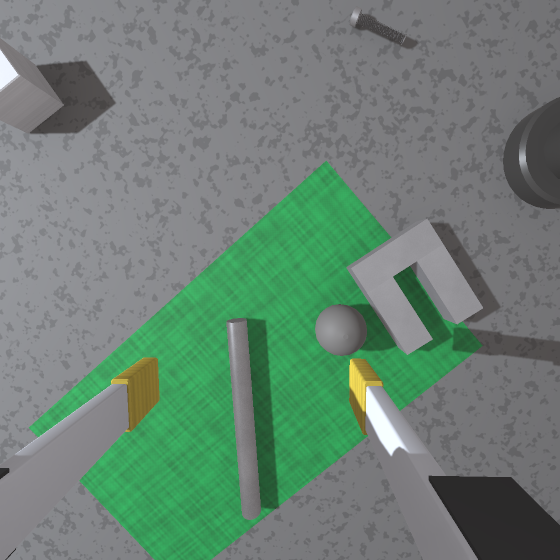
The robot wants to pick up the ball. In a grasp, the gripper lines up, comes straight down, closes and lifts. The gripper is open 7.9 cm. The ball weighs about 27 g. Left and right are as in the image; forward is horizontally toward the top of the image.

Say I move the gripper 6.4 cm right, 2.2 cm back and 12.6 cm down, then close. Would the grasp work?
Yes

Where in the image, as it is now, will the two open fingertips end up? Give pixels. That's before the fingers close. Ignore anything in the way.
[299, 341] and [392, 341]
